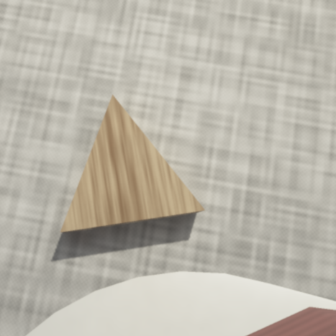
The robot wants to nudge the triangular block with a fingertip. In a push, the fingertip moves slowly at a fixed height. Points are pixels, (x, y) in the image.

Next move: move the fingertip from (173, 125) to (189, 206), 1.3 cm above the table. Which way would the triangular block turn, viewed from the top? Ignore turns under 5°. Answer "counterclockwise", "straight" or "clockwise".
clockwise
